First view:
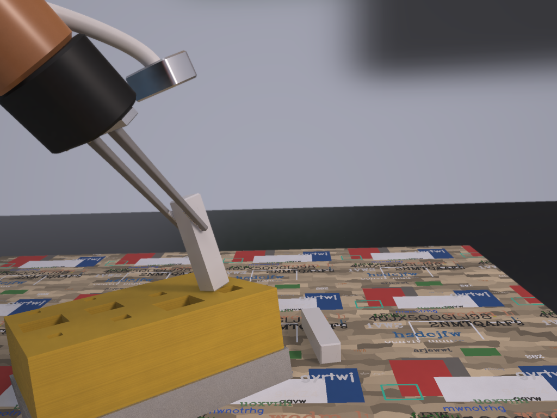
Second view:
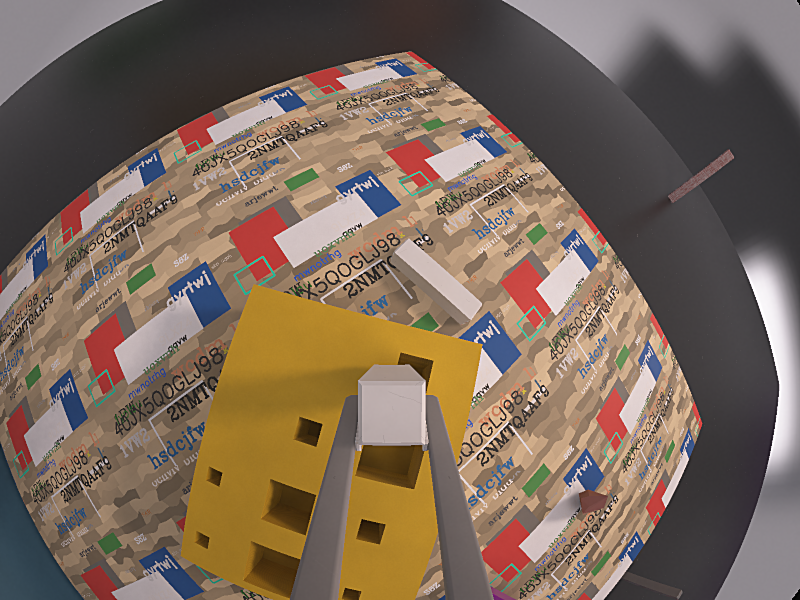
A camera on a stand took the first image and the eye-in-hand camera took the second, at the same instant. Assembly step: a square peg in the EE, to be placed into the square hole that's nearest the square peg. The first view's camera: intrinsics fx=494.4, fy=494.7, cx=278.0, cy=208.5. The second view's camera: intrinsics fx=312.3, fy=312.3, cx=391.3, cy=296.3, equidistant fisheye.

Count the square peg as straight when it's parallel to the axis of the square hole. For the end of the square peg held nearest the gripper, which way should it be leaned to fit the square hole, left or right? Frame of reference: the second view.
right
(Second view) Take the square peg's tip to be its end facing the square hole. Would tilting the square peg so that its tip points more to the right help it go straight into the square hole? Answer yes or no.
no
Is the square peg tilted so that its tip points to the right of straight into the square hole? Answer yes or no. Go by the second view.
yes
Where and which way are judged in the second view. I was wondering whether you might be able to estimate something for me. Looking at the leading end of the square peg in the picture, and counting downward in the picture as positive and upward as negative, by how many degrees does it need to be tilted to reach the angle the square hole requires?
+11°
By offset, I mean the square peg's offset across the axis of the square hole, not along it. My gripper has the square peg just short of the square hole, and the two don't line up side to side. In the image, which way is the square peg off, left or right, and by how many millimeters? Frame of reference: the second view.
Left, 12 mm
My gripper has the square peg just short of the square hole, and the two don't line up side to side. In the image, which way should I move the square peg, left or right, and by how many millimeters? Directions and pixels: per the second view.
Right, 12 mm
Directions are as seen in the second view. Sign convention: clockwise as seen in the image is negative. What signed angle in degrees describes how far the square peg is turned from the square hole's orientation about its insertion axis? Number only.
15
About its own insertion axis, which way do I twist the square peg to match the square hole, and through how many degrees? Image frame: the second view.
Clockwise, through 15 degrees.
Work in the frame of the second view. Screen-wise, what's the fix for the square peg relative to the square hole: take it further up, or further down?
Take it further up on the screen.
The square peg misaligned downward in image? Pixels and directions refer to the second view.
Yes
